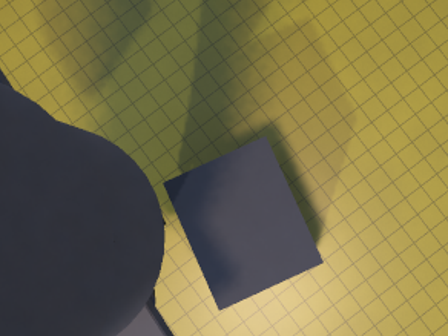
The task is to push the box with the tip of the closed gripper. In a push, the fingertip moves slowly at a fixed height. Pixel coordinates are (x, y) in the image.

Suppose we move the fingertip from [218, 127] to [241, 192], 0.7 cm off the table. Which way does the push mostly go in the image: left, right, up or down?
down

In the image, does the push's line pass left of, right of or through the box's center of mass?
Through it

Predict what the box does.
It slides along with almost no turn.
